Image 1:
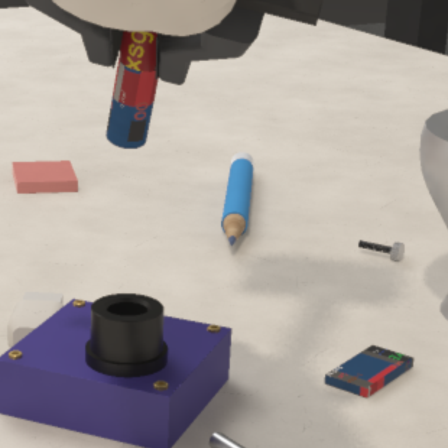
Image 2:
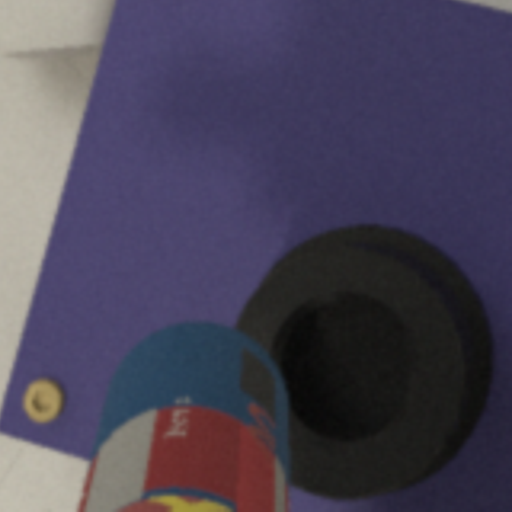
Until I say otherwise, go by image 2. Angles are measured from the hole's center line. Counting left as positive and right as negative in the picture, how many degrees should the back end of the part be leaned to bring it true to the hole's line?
10°

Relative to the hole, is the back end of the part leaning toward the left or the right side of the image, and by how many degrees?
Toward the right side, 10 degrees

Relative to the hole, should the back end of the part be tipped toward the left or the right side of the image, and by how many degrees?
Toward the left side, 10 degrees

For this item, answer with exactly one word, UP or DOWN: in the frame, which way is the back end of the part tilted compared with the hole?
DOWN

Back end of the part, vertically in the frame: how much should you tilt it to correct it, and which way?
15°, up

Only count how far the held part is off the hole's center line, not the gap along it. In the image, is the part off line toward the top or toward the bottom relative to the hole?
Toward the top

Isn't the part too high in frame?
Yes

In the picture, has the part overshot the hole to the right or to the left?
It has overshot to the left.

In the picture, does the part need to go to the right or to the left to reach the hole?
It needs to go to the right.
